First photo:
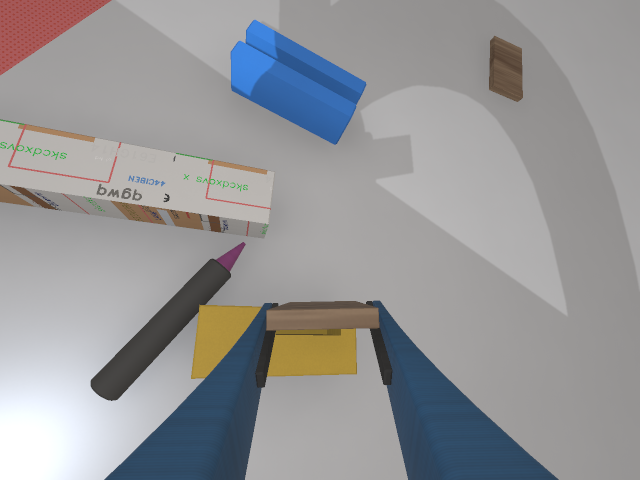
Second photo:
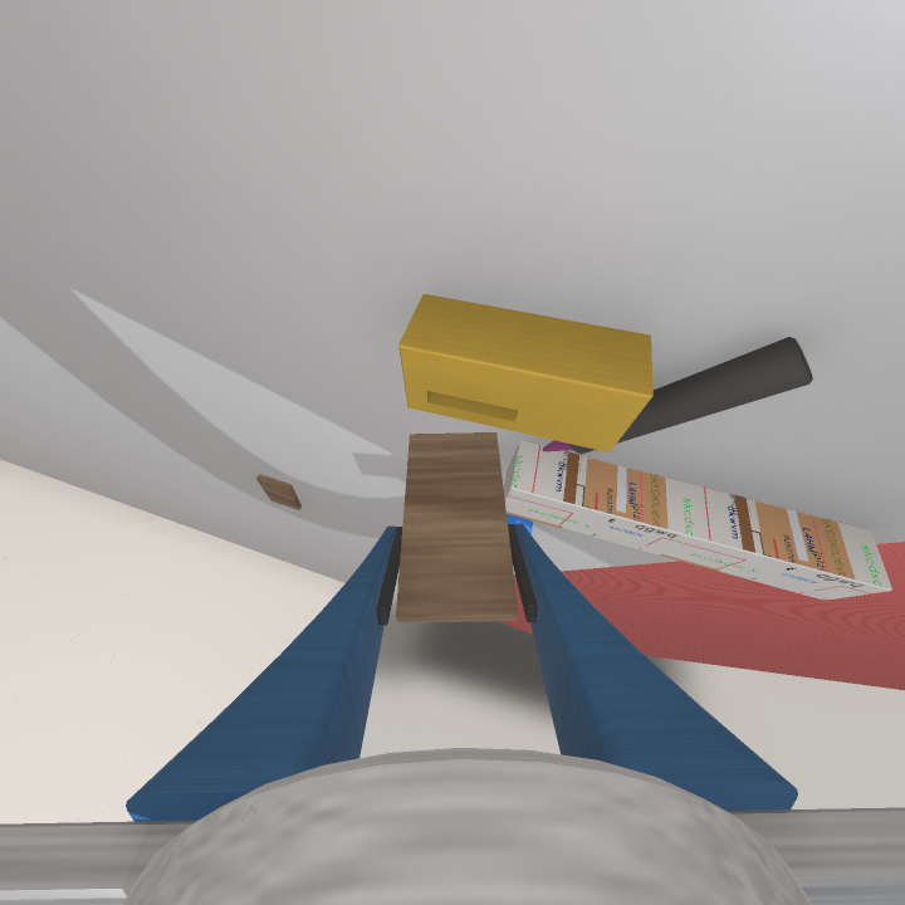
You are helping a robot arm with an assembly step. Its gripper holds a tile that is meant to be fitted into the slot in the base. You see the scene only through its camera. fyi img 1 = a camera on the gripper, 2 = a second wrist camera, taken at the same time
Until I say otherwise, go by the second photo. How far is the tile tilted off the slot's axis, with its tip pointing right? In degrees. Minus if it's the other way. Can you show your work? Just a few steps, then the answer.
Tip at (453, 437)
50 mm back along its center line: (456, 570)
If it were straight, that would be at (411, 570)
The difference has a component of 41.6 px right
At about 3.37 px/mm, that's 41.6 / 3.37 = 12.3 mm
Its back end leans asin(12.3 / 50) = 14° that way, so its tip points left
Final answer: -14

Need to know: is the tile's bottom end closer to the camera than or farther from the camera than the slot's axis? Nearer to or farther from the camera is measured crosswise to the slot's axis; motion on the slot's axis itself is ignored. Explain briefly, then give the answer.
The second photo: tip at (453, 437), slot at (471, 406)
The first photo: tip at (322, 307), slot at (309, 328)
Let g be the gap along the axis, d the offset away from the second photo's camera, and s the offset to the right in the second photo
s ≈ -2.9 mm
In the second photo it looks 13.1 mm out along the axis: 0.79 g + 0.62 d + 0.01 s = 13.1
In the first photo it looks -9.9 mm across the axis (down is positive): -0.99 d - 0.12 s = -9.9
Solving: g = 8.5 mm, d = 10.4 mm
Final answer: farther

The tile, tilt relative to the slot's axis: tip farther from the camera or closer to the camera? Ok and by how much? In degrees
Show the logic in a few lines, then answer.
If it were straight, the tile would be seen about 58° from end-on
It's seen about 50° from end-on
Its back end leans 58 - 50 = 8° closer to the camera, so its tip points farther from the camera
Final answer: farther, 8°

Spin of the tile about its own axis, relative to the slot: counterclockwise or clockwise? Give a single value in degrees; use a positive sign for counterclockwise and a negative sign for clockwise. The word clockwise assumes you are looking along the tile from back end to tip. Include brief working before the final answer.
Across its tip, its midline runs from (410, 438) to (496, 436)
Matched to the slot, that would run from (410, 437) to (495, 438)
So it's rolled about 3° counterclockwise
Final answer: 3

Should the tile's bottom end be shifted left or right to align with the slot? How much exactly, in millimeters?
right, 2.9 mm

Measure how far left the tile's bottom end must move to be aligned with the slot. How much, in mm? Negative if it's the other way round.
-2.9
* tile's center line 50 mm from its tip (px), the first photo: (322, 315)
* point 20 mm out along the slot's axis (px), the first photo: (319, 328)
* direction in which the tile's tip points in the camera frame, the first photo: [0.01, 0.16, 0.99]
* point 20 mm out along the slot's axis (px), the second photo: (457, 452)
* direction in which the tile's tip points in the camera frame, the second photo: [-0.02, -0.79, 0.61]
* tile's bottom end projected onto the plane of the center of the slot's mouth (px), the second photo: (458, 419)
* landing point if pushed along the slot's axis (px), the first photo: (317, 308)

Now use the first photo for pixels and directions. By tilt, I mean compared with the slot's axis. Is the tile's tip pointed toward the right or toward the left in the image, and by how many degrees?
Toward the right, 15°

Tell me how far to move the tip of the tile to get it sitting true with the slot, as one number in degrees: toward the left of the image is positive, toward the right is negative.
15°

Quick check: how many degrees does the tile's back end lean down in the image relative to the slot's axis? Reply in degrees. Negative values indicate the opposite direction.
6
